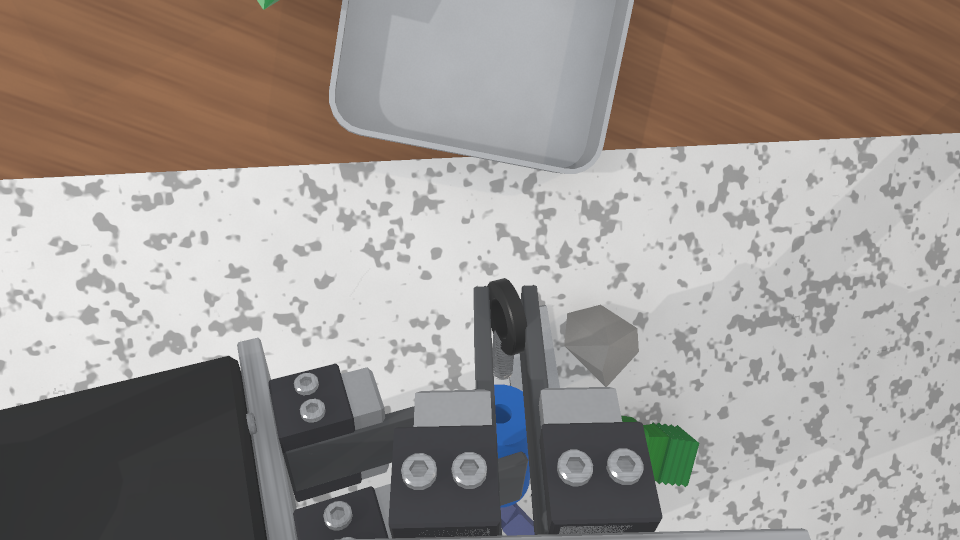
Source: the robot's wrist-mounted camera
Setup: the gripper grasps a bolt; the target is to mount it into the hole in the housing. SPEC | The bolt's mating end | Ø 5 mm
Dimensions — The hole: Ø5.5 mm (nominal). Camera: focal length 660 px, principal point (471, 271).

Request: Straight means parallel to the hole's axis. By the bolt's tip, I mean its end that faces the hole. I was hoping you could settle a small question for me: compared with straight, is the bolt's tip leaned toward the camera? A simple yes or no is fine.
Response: Yes

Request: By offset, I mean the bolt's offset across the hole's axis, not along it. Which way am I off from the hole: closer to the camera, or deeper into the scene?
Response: Deeper into the scene.

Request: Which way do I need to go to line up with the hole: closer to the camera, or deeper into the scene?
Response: Closer to the camera.

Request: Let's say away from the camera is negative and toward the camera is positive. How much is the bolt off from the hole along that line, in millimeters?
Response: -3.7 mm
